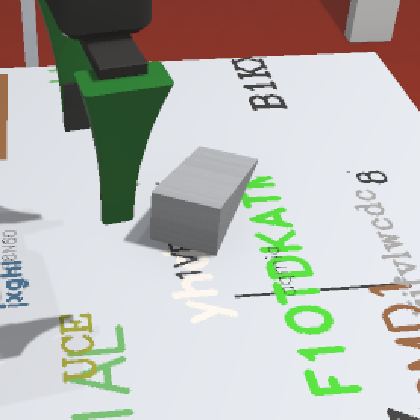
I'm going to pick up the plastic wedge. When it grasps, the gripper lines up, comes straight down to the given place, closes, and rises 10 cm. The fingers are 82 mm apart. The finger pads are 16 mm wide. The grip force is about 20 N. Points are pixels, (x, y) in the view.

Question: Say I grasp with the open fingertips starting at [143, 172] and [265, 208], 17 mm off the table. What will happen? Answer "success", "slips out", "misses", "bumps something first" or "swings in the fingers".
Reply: success
